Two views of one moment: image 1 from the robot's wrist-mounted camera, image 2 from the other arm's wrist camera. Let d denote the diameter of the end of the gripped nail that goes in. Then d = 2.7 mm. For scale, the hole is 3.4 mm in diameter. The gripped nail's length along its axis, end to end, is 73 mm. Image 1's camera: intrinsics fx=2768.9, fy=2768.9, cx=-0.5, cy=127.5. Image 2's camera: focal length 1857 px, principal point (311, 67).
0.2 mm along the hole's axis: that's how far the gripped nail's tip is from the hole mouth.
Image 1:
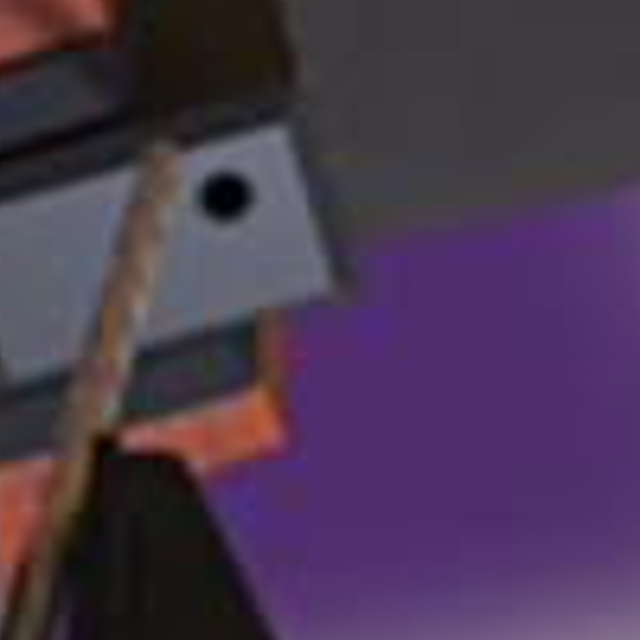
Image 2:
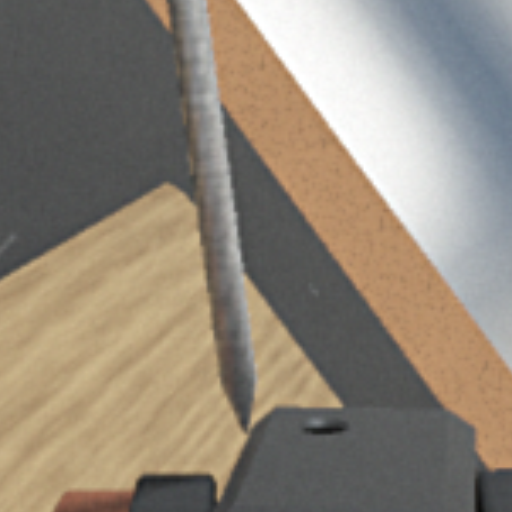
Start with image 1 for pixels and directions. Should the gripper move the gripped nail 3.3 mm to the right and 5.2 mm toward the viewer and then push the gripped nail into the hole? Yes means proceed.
No. That move goes the wrong way. Tilt the gripped nail's tail end 10° to the right and 5° away from the viewer, pivoting on its tip. Move the gripped nail 3.3 mm to the right and 5.2 mm away from the viewer. Then push it straight in.
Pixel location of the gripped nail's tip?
(166, 141)
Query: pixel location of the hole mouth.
(225, 197)
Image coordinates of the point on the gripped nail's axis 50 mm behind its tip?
(65, 499)
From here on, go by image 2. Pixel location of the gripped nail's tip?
(245, 432)
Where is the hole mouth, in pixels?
(323, 426)
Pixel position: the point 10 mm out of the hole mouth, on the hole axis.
(322, 296)
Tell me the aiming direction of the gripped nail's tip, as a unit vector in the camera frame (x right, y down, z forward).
[0.12, 0.97, 0.23]
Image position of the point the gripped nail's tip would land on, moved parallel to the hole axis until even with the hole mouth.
(245, 435)
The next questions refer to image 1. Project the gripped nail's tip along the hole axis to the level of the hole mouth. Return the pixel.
(166, 140)
